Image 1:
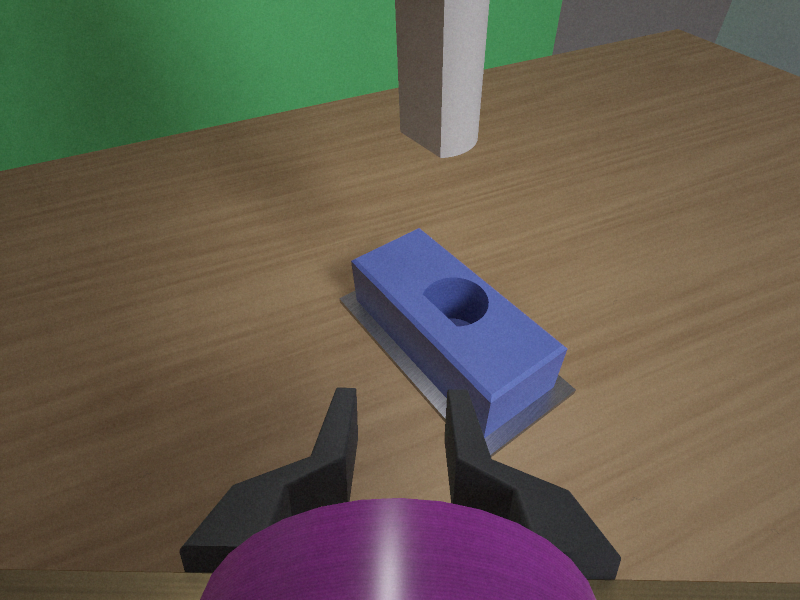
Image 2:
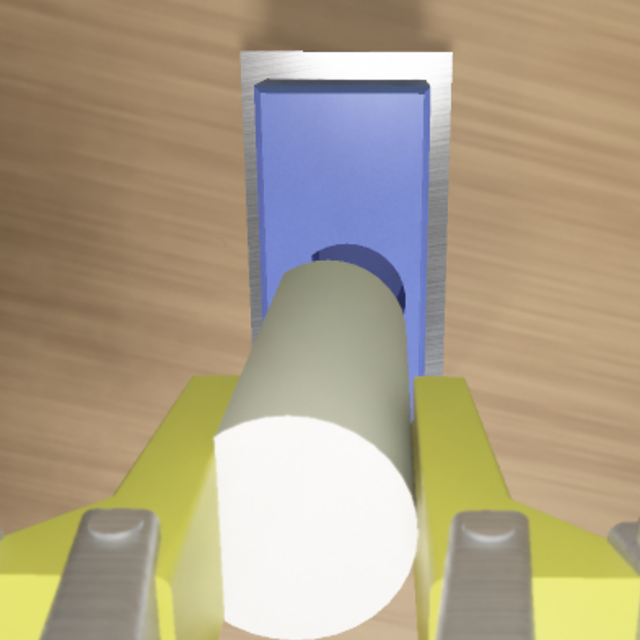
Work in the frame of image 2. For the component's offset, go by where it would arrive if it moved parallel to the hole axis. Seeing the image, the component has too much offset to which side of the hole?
The left
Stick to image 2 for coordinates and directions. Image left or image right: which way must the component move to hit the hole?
Image right
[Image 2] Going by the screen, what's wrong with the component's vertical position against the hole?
It's high
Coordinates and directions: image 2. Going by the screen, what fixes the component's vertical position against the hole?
Bring it lower
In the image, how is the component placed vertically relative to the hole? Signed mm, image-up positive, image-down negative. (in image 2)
+14.0 mm
